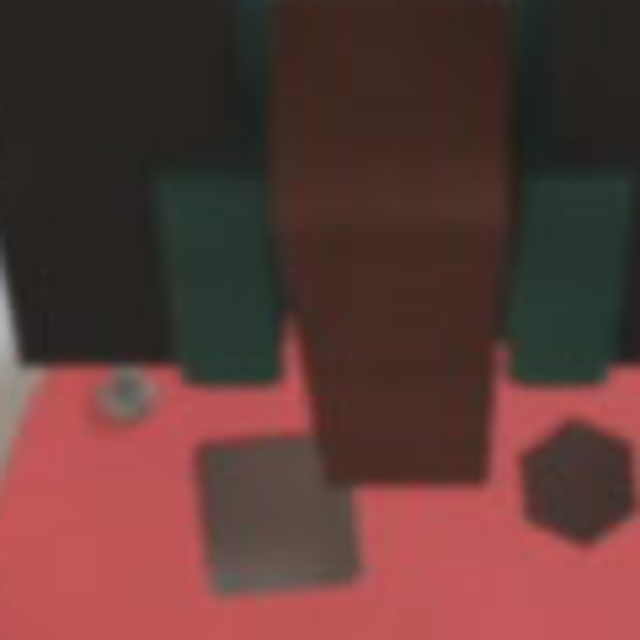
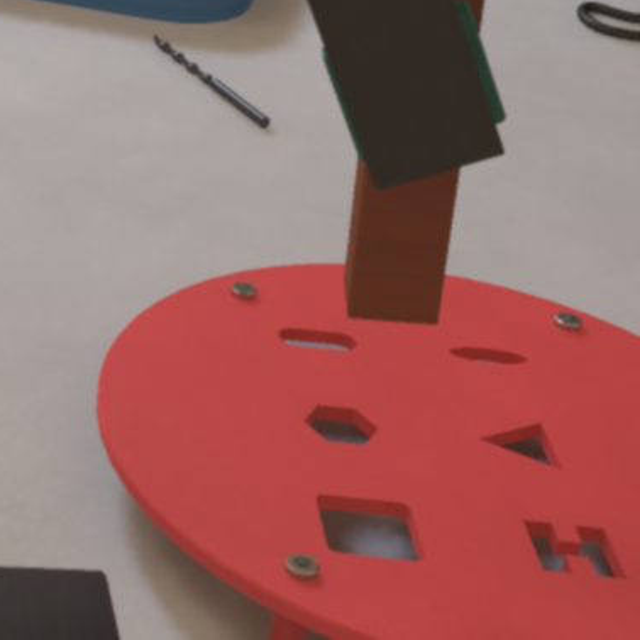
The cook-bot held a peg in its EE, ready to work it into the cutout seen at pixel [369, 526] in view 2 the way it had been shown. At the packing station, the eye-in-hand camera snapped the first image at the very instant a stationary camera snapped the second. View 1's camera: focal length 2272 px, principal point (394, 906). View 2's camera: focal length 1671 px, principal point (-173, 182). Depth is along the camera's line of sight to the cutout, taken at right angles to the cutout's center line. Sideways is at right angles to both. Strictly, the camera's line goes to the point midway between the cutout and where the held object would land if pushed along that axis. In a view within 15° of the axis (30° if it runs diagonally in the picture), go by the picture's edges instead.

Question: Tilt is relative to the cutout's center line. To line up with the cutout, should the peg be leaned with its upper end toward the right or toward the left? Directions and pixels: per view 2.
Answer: Its upper end should be leaned toward the right.
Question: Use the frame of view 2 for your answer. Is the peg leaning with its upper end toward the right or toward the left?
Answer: Its upper end is leaning toward the left.
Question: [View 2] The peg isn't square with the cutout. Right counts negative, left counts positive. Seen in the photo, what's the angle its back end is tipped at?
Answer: 4°
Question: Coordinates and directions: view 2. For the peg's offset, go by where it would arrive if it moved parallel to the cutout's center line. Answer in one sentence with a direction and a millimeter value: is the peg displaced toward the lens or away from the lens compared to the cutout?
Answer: It is displaced 11 mm away from the lens.
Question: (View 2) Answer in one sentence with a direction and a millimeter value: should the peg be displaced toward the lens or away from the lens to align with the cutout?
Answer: It should be displaced 11 mm toward the lens.
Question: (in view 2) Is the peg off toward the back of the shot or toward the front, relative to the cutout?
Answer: Toward the back
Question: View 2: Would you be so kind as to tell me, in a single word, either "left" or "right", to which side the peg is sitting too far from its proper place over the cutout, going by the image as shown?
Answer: left
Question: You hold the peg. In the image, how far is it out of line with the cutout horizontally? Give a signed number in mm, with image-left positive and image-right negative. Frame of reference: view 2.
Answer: +4 mm
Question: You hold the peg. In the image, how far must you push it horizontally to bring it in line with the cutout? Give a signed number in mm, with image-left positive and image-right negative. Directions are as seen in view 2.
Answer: -4 mm
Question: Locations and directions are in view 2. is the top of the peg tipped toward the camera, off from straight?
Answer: yes
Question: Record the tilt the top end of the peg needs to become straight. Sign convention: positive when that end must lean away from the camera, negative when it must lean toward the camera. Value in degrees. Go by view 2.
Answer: 2°
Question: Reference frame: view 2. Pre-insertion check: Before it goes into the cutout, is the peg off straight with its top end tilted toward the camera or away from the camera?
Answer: Its top end is tilted 2° toward the camera.
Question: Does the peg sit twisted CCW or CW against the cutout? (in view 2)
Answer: It sits twisted 6° CW.
